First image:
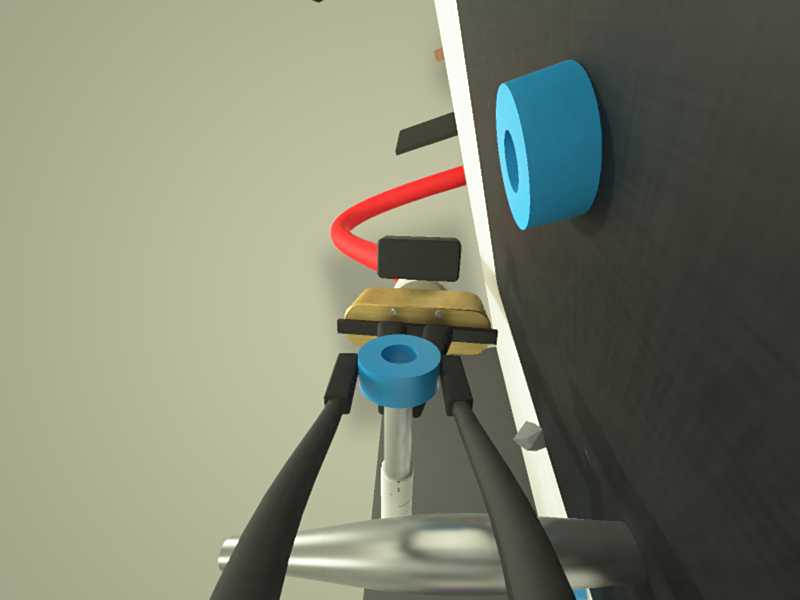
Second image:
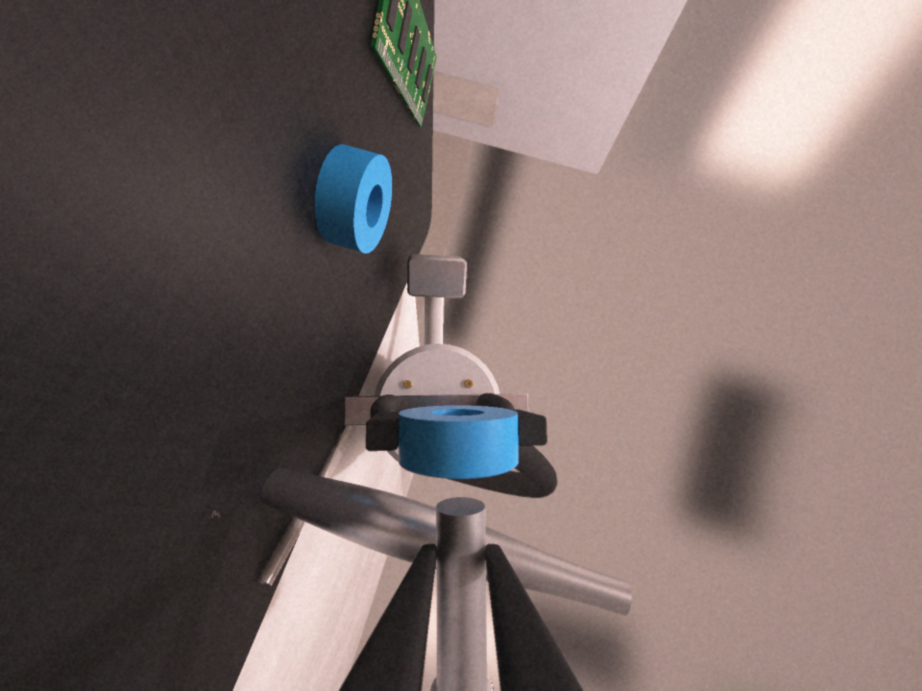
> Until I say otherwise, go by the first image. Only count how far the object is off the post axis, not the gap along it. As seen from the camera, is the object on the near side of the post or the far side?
near
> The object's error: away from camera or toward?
Toward the camera.
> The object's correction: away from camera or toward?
Away from the camera.
